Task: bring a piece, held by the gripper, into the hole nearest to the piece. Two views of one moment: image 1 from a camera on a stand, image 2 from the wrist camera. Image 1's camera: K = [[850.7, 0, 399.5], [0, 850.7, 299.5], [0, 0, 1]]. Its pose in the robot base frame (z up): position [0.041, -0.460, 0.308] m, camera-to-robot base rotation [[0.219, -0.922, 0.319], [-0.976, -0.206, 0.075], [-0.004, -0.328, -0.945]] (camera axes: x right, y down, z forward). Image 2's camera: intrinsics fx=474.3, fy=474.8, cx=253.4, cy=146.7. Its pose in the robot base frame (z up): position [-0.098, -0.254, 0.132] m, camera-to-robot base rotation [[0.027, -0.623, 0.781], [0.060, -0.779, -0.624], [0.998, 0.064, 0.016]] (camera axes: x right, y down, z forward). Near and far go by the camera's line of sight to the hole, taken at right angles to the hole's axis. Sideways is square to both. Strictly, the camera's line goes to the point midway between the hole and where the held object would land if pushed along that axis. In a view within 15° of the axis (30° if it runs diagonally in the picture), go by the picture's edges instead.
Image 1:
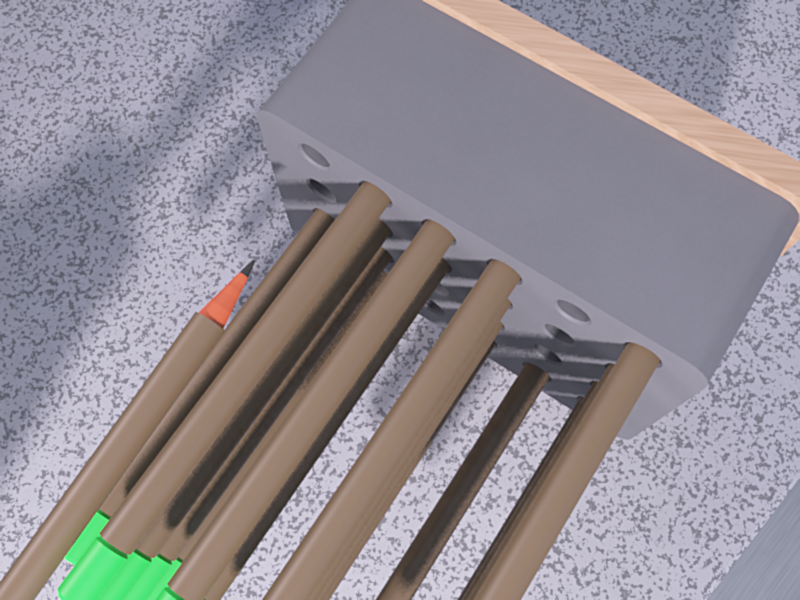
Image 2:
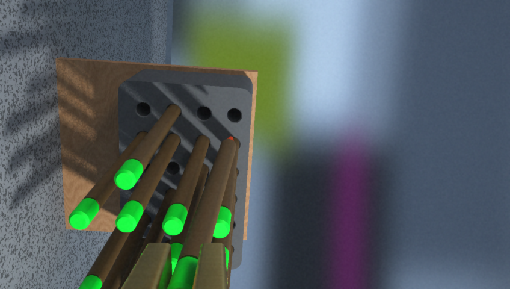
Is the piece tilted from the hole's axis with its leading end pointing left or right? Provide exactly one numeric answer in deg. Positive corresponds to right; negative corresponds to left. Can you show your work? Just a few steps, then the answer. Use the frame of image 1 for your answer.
Leading end at (254, 260)
50 mm back along its center line: (123, 442)
If it were straight, that would be at (116, 438)
The difference has a component of 8.4 px right
At about 4.63 px/mm, that's 8.4 / 4.63 = 1.8 mm
Its tail end leans asin(1.8 / 50) = 2° that way, so its leading end points left
=> -2

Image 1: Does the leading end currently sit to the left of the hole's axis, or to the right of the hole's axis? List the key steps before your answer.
Leading end at (254, 260), hole at (314, 157)
Gap along the axis ≈ 29.8 mm
Pushed straight in, it lands at (327, 165)
Its miss has a component of 15.7 px right
Scale that way ≈ 4.17 px/mm
Offset = 15.7 / 4.17 = 3.8 mm
=> Right

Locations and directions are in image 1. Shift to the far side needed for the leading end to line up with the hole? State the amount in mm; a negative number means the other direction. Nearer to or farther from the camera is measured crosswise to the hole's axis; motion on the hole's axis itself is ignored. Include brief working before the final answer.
Image 1: leading end at (254, 260), hole at (314, 157)
Image 2: leading end at (231, 136), hole at (234, 115)
Let g be the gap along the axis, d the offset away from image 1's camera, and s the offset to the right in image 1
s ≈ 3.8 mm
In image 1 it looks 27.5 mm out along the axis: 0.94 g + 0.34 d = 27.5
In image 2 it looks 0.7 mm across the axis (right is positive): -0.97 d - 0.25 s = 0.7
Solving: g = 29.9 mm, d = -1.7 mm
=> 1.7

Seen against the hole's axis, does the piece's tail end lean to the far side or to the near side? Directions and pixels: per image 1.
Far side
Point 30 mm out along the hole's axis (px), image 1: (239, 252)
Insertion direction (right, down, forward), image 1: [0.55, -0.79, 0.27]
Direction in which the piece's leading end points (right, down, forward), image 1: [0.53, -0.81, 0.23]
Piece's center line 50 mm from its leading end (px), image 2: (220, 170)
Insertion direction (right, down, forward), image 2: [0.00, -0.30, 0.95]
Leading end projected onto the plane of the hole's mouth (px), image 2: (234, 122)

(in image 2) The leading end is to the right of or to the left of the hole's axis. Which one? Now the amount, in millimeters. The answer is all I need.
Left, 0.1 mm

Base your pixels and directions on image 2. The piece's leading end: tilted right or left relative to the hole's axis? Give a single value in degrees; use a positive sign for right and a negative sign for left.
3
